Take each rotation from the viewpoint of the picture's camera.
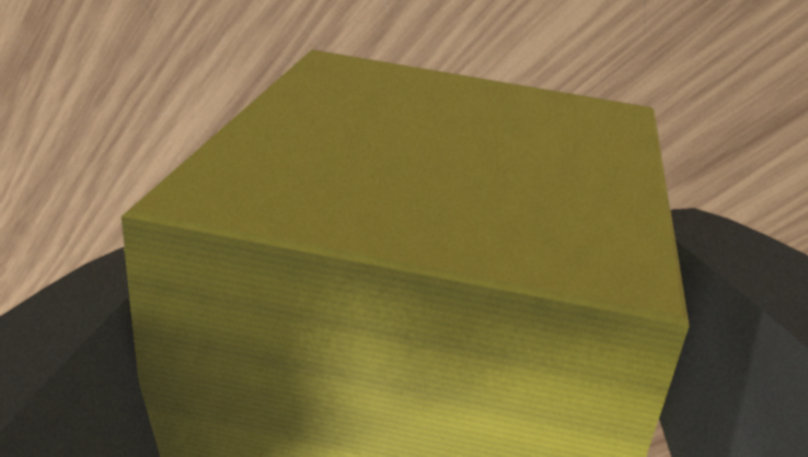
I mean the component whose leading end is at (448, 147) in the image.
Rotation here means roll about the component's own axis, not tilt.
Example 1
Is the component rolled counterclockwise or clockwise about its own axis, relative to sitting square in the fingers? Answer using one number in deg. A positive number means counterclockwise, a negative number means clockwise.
-14
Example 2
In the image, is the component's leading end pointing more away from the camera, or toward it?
Toward
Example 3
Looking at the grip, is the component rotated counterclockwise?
No
